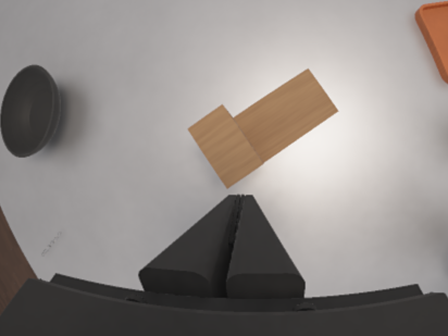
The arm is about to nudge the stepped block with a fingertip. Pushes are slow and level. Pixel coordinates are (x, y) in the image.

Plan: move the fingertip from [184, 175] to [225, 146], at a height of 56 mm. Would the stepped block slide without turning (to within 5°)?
Yes
